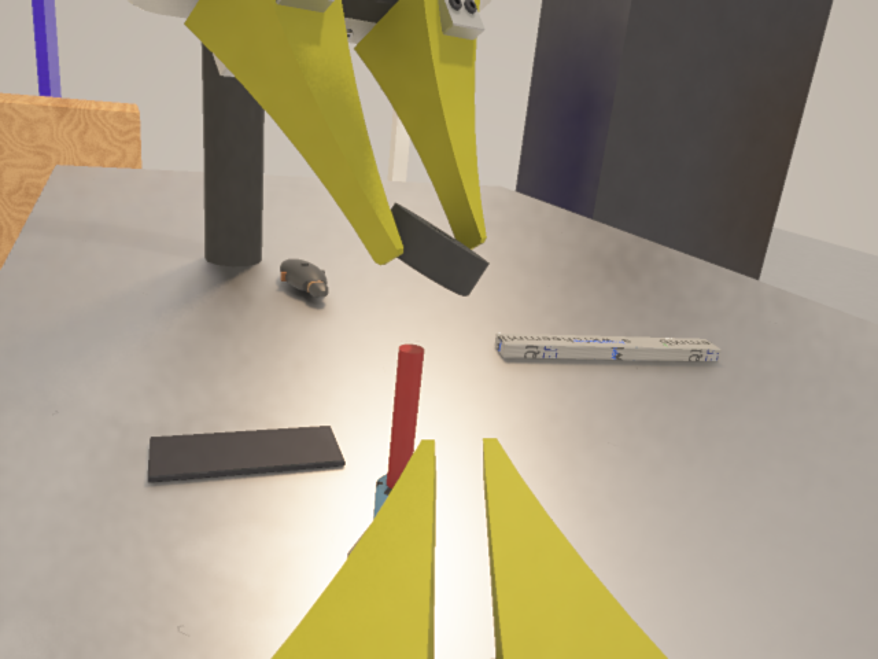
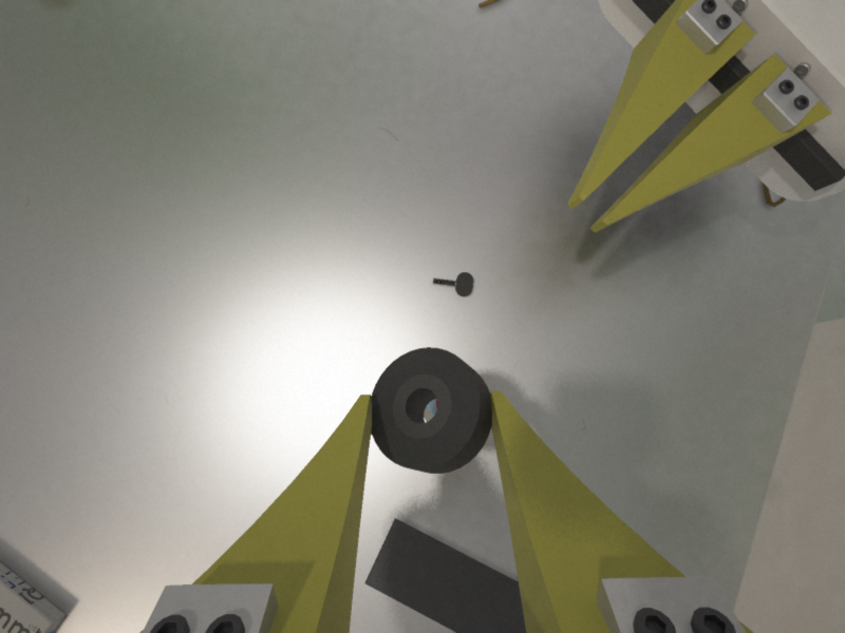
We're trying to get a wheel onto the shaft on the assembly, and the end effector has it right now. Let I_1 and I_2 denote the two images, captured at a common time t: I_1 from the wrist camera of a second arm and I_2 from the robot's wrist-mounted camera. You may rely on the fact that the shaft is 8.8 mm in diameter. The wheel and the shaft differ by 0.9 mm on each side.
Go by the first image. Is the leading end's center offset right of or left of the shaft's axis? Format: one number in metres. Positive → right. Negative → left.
0.0004
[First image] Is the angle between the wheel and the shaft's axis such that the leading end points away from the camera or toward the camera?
toward
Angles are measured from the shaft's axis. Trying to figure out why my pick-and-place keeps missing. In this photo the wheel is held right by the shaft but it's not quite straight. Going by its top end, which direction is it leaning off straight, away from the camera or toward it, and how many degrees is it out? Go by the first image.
Away from the camera, 8°
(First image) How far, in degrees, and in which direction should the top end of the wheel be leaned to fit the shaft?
27° to the left
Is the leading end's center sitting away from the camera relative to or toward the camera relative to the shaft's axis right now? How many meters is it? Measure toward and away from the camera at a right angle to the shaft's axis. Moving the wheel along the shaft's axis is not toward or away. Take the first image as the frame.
away, 0.0050 m
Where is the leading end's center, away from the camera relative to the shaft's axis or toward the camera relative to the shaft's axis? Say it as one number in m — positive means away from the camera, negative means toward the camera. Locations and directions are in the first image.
0.0050
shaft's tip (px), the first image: [411, 348]
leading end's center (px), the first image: [420, 267]
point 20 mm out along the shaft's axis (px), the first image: [417, 291]
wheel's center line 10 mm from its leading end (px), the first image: [437, 241]
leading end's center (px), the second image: [438, 414]
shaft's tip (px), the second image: [447, 403]
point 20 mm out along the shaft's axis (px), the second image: [449, 404]
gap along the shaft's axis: 0.0268 m
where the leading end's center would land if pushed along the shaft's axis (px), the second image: [437, 412]
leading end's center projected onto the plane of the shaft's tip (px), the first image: [413, 343]
